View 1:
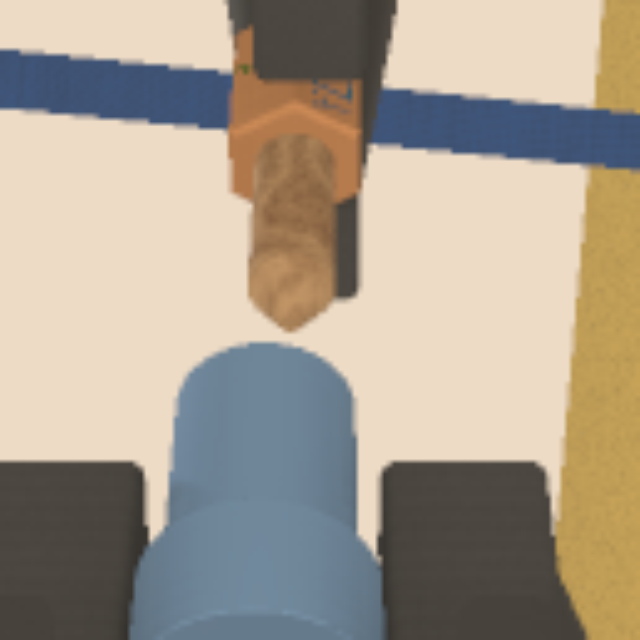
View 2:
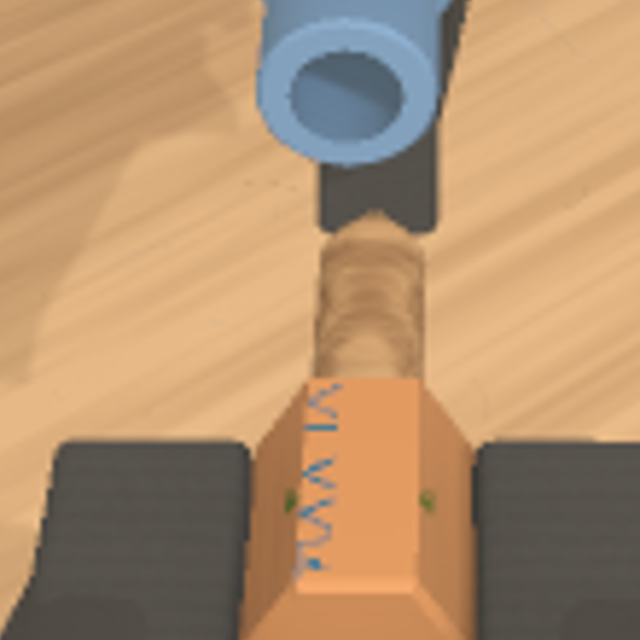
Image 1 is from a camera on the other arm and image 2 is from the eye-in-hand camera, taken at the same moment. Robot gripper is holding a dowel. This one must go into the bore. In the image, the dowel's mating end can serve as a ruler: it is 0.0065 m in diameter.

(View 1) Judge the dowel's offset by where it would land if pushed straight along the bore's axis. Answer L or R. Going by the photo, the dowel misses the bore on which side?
R
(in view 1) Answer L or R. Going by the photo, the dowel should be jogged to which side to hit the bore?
L
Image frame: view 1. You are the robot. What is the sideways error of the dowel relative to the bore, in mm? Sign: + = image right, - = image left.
+2 mm
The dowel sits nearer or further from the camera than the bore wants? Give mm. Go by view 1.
Further, 2 mm.
